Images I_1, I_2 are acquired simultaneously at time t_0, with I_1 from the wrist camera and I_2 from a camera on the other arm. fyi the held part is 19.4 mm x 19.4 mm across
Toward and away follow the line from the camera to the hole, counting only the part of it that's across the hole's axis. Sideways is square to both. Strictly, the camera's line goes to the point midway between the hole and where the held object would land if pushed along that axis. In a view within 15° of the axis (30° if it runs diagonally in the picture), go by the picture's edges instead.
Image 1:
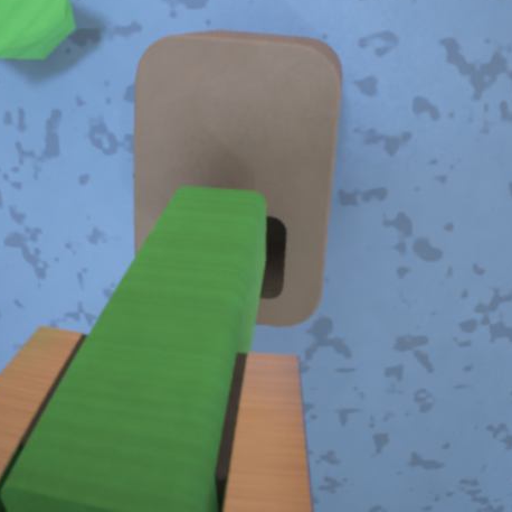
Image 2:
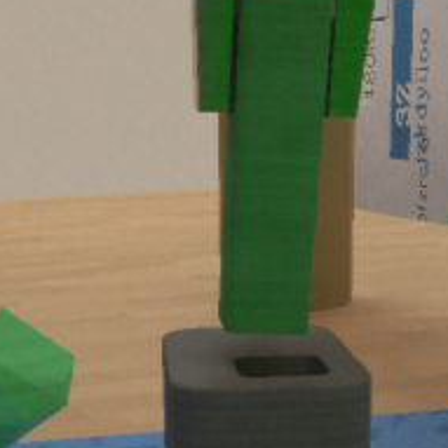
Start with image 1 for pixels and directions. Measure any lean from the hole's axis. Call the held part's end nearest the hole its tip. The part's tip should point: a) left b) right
b
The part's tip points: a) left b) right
a
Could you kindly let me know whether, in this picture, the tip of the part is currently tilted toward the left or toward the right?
The tip is tilted toward the left.
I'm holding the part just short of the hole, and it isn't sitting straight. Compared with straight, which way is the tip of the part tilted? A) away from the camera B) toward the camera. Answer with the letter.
B
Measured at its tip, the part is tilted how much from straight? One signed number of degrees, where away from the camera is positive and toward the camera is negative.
-2°
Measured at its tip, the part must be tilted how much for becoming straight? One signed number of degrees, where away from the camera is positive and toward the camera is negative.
+2°
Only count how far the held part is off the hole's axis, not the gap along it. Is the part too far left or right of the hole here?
left
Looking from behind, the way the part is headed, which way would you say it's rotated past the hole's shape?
Counterclockwise.
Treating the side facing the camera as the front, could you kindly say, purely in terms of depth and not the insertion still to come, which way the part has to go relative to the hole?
Toward the back
